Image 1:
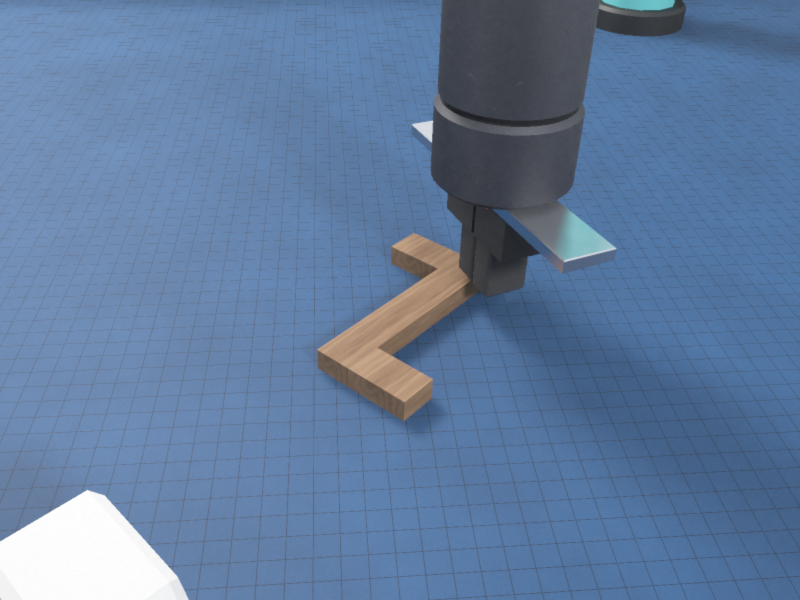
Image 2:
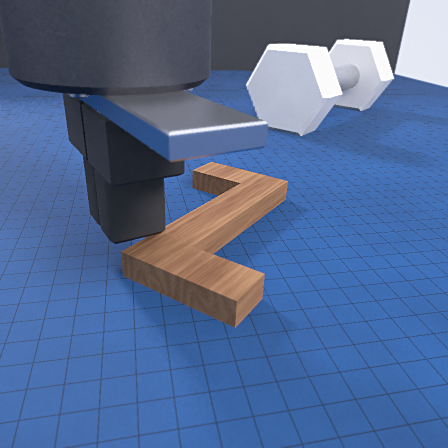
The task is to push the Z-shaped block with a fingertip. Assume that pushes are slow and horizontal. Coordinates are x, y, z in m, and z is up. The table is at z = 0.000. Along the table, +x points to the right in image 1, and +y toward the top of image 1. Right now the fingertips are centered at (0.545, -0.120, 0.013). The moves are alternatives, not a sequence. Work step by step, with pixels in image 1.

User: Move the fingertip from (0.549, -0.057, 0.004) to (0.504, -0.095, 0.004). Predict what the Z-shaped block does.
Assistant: Center of mass: (409, 314)
Path: (485, 226) to (400, 263)
Looking along the push, its line passes 0.035 m right of the center of mass.
Pushing on the right turns it counterclockwise.
Answer: It slides, and turns counterclockwise by about 15° (seen from above).

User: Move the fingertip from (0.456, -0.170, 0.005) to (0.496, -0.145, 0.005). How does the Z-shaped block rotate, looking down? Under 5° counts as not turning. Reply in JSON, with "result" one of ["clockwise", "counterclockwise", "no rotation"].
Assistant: Center of mass: (409, 314)
Path: (288, 359) to (385, 324)
Looking along the push, its line passes 0.001 m right of the center of mass.
The fingertip meets that side 72° from head-on, so it slides along it, and the force ends up right of the center of mass.
That turns it counterclockwise.
Answer: {"result": "counterclockwise"}

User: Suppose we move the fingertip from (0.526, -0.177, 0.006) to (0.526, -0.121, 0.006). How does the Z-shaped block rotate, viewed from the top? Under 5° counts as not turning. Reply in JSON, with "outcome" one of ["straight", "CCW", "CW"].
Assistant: Center of mass: (409, 314)
Path: (455, 371) to (449, 292)
Looking along the push, its line passes 0.019 m right of the center of mass.
Pushing on the right turns it counterclockwise.
Answer: {"outcome": "CCW"}

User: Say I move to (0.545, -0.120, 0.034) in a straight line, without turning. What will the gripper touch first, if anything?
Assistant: Path of the gripper's tip: (490, 278) to (494, 240)
Height above the table: 0.013 m to 0.034 m
Nothing is in the way.
Answer: Nothing

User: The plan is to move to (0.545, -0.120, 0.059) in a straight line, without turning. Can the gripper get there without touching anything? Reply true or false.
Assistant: Path of the gripper's tip: (490, 278) to (499, 191)
Height above the table: 0.013 m to 0.059 m
Nothing is in the way.
Answer: true
